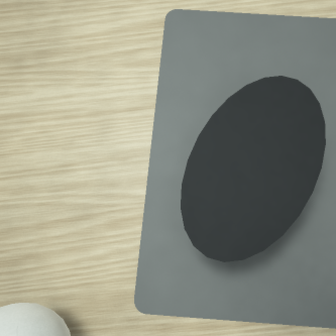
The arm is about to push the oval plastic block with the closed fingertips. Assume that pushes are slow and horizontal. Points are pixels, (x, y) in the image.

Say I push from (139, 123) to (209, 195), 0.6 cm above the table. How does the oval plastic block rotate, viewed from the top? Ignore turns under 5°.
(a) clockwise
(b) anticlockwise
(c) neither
b
